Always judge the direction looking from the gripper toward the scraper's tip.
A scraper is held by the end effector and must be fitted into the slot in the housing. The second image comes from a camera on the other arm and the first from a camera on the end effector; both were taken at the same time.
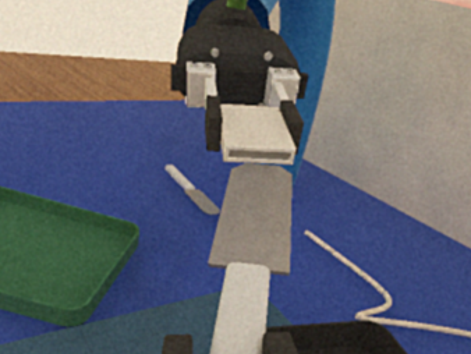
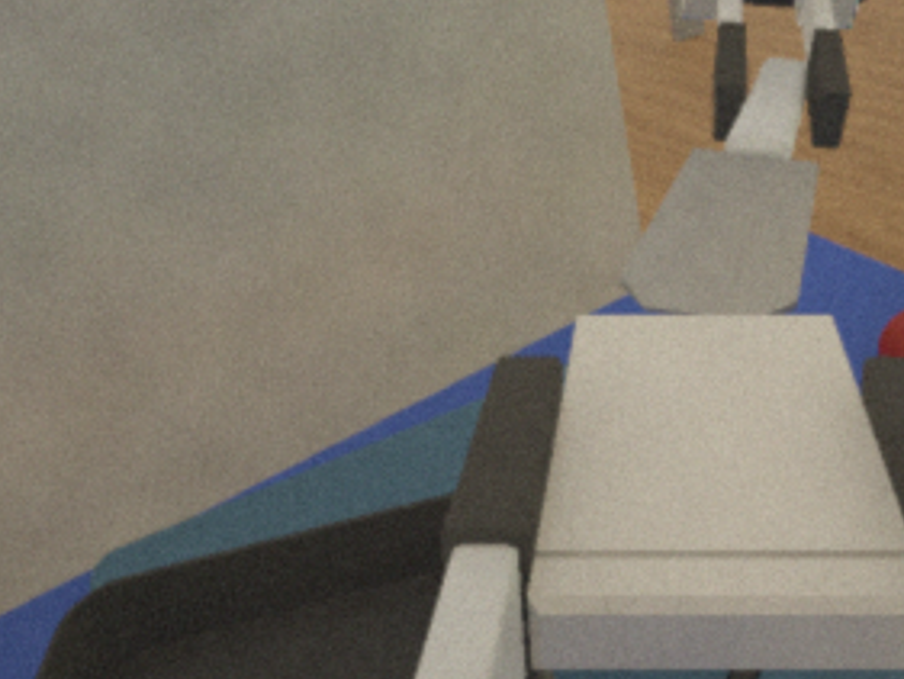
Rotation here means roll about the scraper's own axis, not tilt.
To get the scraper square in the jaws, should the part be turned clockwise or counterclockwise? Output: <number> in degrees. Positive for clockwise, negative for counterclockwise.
0

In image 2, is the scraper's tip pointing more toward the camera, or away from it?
Toward
